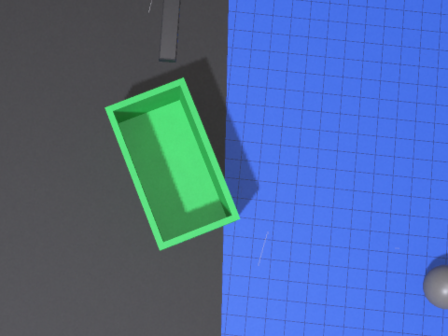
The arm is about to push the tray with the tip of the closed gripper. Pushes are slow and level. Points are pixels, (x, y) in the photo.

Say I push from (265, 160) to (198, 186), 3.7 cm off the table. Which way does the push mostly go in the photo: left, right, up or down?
left

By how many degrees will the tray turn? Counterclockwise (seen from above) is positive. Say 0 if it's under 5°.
-21
